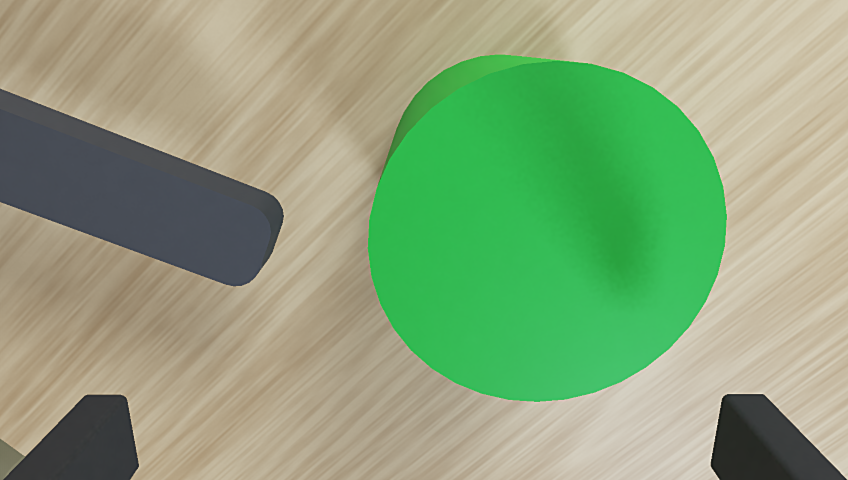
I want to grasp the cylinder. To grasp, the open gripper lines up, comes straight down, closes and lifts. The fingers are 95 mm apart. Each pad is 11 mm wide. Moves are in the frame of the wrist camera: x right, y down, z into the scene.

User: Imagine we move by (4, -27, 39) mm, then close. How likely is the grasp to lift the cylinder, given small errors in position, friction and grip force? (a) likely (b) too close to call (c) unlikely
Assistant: c

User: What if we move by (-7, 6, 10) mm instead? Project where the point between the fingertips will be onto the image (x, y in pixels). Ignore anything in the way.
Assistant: (385, 446)

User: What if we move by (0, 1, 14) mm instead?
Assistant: (424, 410)
